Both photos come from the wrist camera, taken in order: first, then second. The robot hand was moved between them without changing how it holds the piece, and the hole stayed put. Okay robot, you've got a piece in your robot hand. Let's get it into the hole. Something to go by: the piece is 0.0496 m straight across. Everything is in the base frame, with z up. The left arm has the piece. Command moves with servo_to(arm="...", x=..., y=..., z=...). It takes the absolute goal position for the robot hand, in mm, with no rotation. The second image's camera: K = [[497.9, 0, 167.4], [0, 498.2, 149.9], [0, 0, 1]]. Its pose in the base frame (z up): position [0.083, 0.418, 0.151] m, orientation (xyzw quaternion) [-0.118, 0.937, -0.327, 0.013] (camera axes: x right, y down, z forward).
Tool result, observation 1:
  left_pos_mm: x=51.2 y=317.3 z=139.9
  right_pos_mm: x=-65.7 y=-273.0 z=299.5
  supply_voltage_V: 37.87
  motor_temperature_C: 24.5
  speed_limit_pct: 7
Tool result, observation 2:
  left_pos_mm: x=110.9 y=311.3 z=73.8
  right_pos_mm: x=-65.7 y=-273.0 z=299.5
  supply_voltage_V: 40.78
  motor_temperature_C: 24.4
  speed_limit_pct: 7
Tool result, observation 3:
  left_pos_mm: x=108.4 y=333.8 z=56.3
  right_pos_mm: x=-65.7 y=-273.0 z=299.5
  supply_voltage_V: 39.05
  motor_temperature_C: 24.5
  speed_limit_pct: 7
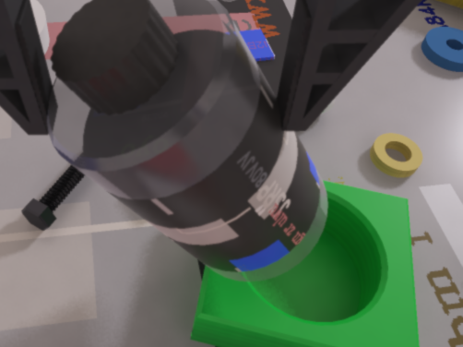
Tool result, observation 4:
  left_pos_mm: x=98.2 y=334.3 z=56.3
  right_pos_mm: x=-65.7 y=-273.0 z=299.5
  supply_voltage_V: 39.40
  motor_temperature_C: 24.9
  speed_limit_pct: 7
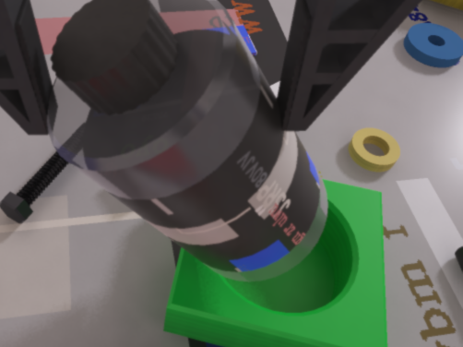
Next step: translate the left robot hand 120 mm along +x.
servo_to(arm="left", x=218.2, y=334.3, z=56.3)

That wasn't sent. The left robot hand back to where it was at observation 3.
servo_to(arm="left", x=108.4, y=333.8, z=56.3)
